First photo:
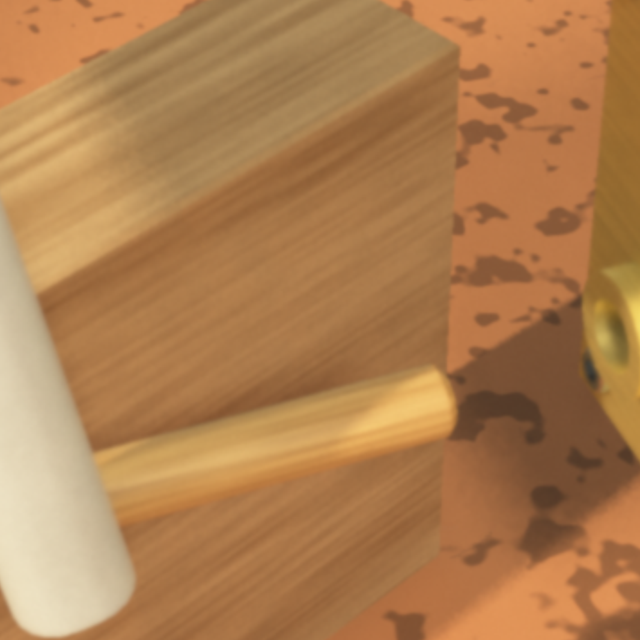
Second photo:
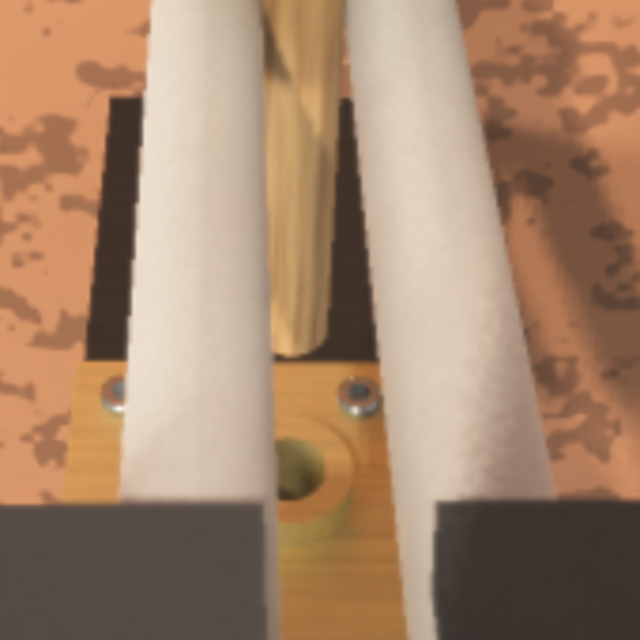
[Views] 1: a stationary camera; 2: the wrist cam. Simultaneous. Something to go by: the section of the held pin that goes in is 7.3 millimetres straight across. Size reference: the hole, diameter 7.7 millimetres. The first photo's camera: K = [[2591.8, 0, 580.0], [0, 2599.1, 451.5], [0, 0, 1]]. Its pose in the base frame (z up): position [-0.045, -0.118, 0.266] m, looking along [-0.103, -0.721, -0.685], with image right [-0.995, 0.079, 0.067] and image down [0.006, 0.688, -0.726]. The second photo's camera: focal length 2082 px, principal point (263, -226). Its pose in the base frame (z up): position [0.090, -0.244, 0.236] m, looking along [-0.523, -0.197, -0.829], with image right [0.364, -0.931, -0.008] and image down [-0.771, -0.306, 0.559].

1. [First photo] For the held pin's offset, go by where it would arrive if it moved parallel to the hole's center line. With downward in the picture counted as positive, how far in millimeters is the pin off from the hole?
+1.6 mm
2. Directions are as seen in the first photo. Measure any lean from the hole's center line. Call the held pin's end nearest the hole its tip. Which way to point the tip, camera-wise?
Away from the camera.
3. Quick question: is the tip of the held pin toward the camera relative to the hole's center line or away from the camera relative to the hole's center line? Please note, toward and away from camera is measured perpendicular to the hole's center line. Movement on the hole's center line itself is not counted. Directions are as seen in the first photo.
Away
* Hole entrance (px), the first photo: (611, 336)
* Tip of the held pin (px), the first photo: (446, 398)
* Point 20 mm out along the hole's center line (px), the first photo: (425, 386)
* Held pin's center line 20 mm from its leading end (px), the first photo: (249, 451)
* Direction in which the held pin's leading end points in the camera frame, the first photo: [0.91, -0.26, 0.33]
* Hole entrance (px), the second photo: (288, 468)
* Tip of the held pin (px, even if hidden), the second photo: (289, 332)
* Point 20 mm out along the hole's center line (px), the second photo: (290, 335)
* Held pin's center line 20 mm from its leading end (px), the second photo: (296, 182)
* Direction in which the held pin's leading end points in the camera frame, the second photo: [-0.02, 0.84, 0.54]
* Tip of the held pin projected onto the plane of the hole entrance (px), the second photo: (288, 449)
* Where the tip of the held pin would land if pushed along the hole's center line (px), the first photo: (610, 353)
